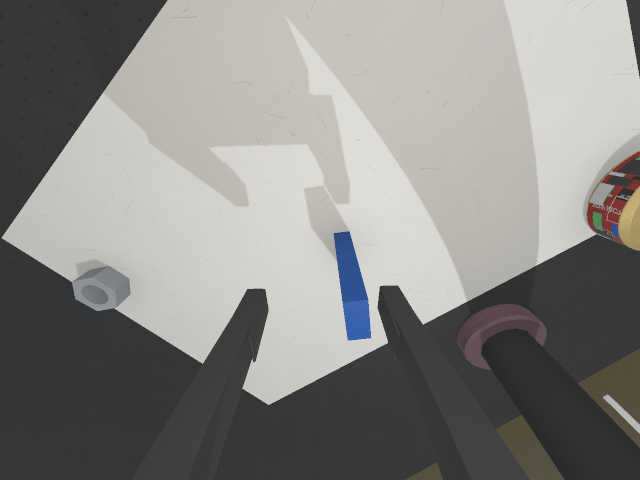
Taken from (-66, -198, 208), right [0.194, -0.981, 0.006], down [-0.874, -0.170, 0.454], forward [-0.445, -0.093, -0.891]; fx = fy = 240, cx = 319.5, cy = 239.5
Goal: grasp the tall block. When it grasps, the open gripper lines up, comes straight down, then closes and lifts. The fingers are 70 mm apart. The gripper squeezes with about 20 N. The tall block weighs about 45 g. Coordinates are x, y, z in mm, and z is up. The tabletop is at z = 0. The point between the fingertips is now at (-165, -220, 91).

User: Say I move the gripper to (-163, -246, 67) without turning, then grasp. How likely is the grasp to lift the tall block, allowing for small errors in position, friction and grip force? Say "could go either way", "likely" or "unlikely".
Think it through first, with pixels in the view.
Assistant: Open fingertips: (309, 280) and (406, 278)
Their height above the table: 67 mm
Way in: clear.
The fingers overlap it by 30 mm from their tips.
Width at the pads: 17 mm
Once gripped, the pads press on it head-on.
Weight: about 45 g
Center of mass: (348, 275), 11 mm horizontally from the middle of where it's gripped
The pads can hold that.
Answer: likely
